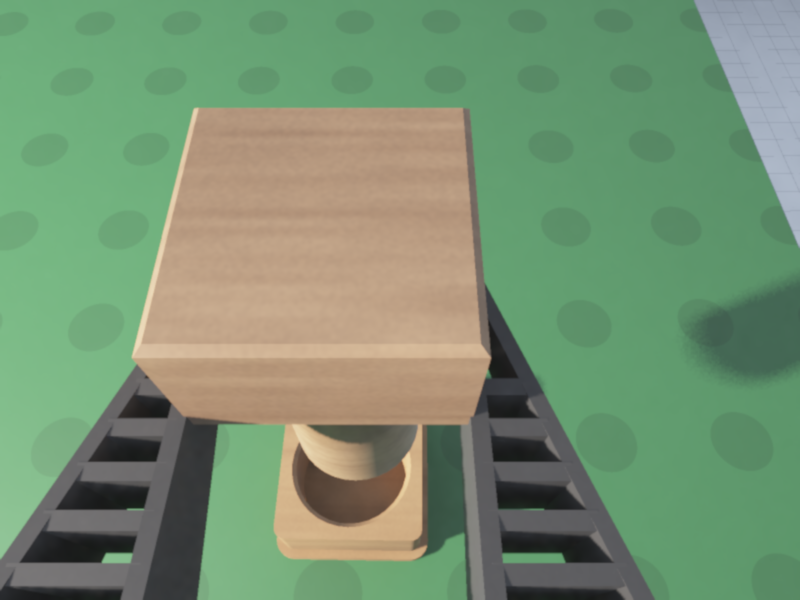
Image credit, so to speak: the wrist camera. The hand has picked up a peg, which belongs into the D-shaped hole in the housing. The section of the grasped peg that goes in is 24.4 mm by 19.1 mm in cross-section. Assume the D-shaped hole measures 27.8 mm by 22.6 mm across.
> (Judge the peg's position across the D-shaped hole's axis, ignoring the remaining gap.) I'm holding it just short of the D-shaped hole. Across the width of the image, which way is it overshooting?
To the right.

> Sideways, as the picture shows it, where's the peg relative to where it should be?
Too far right

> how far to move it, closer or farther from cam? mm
farther, 1 mm
